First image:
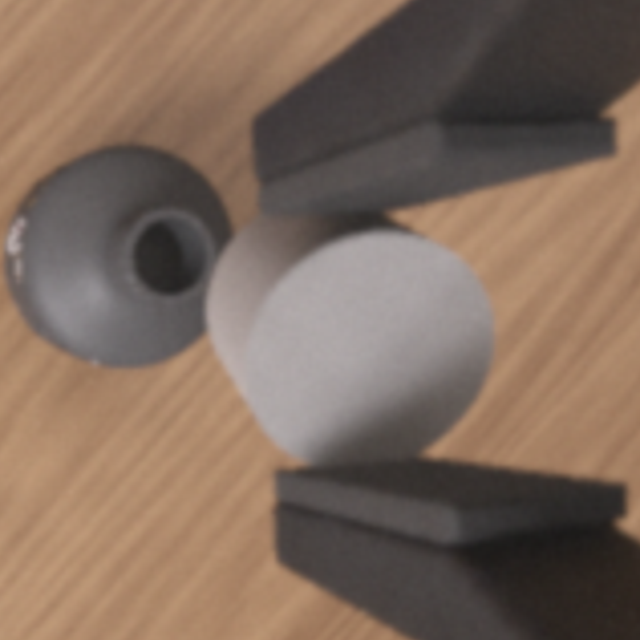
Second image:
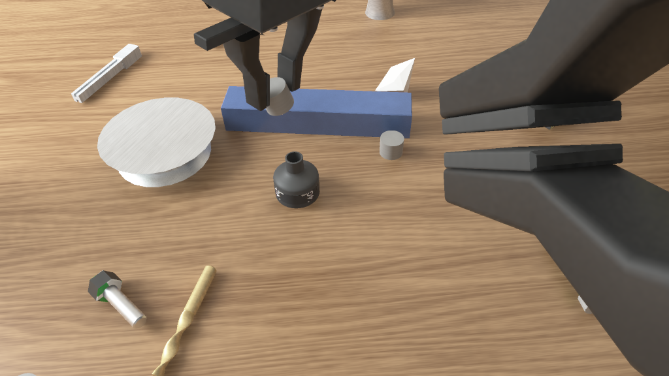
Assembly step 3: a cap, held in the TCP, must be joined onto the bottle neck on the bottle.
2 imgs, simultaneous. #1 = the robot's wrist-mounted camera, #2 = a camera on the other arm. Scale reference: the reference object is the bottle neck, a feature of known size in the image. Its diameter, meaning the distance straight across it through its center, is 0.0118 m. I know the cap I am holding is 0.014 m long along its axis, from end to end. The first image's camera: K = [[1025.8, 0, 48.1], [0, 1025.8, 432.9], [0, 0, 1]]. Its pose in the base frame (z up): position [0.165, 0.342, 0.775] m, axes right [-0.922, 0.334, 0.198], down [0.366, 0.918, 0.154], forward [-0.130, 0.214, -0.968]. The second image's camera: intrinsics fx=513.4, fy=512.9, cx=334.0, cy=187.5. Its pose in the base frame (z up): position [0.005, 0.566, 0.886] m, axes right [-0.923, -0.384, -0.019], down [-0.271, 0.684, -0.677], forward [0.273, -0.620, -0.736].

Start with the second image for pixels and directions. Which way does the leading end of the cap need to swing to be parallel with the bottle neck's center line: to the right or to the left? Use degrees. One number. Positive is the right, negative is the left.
-16
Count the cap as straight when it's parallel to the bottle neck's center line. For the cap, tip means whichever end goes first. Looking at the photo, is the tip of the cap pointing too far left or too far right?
It's pointing too far right.
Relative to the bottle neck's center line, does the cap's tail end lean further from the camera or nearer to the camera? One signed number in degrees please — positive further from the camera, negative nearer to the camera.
-3
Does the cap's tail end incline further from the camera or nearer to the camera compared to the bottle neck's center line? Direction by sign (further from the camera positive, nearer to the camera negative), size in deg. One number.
-3
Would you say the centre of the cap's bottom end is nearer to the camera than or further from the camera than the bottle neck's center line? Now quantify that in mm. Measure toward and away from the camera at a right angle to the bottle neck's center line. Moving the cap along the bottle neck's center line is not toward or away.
0.9 mm nearer
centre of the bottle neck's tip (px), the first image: (170, 256)
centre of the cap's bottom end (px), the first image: (311, 301)
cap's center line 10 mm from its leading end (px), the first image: (350, 339)
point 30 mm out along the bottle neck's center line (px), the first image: (269, 252)
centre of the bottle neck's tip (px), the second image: (294, 157)
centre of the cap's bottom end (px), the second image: (280, 105)
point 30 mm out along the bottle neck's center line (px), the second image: (290, 122)
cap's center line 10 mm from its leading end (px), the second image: (274, 93)
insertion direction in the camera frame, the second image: [0.02, 0.68, 0.74]
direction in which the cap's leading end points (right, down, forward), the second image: [0.29, 0.58, 0.76]
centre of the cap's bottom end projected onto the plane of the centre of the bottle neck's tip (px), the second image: (287, 159)
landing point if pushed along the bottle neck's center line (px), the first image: (152, 290)
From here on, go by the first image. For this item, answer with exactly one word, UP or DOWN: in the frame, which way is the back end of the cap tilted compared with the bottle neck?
DOWN
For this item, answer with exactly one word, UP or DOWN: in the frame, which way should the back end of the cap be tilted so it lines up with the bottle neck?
UP
